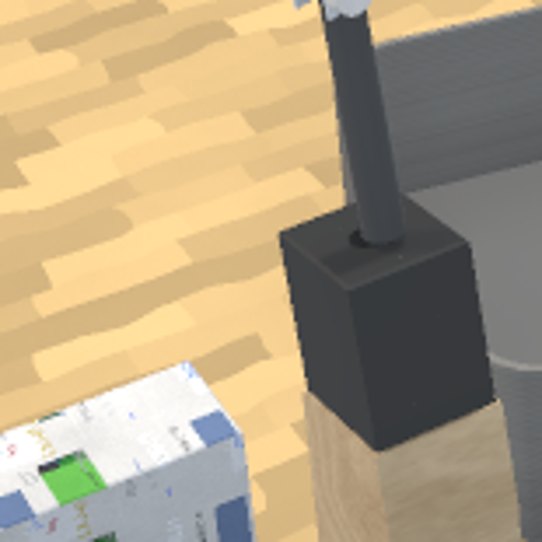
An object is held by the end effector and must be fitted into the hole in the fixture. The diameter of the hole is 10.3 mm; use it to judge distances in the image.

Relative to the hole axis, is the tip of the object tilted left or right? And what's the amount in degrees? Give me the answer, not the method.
1° right
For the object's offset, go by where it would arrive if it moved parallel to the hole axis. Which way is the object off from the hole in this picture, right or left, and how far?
Right, 3.3 mm
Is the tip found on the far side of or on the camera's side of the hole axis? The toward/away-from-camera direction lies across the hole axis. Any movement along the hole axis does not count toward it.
Camera's side
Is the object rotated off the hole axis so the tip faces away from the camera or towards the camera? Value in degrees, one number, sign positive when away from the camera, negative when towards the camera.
-1
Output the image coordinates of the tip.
(385, 236)
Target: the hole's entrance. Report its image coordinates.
(370, 236)
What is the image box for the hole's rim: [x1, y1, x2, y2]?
[347, 225, 392, 247]
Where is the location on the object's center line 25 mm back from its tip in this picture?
(366, 136)
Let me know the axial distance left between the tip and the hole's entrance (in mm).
1.6
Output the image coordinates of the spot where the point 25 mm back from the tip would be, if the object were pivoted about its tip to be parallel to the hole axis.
(367, 136)
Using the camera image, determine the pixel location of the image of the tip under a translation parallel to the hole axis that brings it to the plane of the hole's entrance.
(386, 243)
